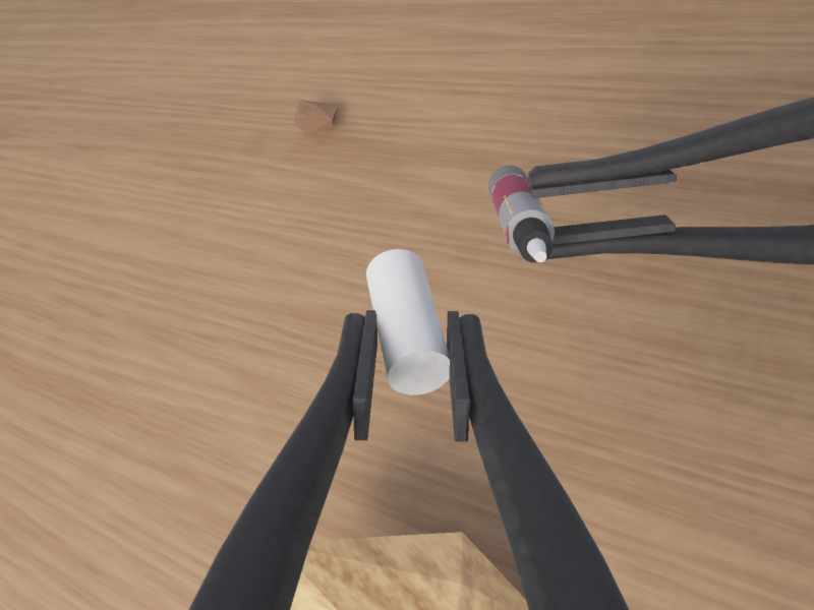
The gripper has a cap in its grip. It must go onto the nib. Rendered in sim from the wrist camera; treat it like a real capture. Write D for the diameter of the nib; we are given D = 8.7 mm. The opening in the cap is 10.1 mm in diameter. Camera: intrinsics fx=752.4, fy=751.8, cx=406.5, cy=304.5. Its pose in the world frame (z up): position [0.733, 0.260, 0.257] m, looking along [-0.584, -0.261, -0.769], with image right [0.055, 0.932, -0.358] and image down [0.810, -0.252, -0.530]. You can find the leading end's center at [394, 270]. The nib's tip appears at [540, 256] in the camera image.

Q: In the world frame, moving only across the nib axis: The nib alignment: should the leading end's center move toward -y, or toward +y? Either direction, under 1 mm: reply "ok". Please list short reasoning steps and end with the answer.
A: Move to the right ≈ 32.6 mm, along [-0.04, 0.98, -0.19]
Move away from the viewer ≈ 5.1 mm, along [0.51, -0.14, -0.85]
y: 32.6 × 0.98 + 5.1 × -0.14 = 31.2 mm
Answer: +y
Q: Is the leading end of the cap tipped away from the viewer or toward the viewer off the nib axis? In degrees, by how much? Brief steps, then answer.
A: Leading end at [394, 270]
30 mm back along its center line: [419, 371]
If it were straight, that would be at [390, 328]
The difference has a component of 53.6 px away from the viewer
At about 4.72 px/mm, that's 53.6 / 4.72 = 11.4 mm
Its tail end leans asin(11.4 / 30) = 22° that way, so its leading end points toward the viewer
Answer: 22 degrees toward
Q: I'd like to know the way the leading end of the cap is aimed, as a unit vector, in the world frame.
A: [-0.98, -0.17, -0.12]
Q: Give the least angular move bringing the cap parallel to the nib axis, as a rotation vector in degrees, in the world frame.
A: [4, -23, -1]
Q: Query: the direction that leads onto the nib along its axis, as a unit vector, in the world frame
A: [-0.86, -0.13, -0.50]
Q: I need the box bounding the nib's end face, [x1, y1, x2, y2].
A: [534, 251, 546, 262]
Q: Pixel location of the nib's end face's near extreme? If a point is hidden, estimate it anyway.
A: [539, 251]
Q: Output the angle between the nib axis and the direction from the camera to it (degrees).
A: 22
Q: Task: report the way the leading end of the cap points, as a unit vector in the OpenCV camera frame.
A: [-0.17, -0.69, 0.70]
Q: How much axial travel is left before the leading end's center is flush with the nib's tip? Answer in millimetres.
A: 4.7 mm
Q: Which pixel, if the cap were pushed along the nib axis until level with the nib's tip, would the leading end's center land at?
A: [395, 263]
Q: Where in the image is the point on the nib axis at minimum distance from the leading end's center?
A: [543, 264]
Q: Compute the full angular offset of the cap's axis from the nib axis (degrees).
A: 23
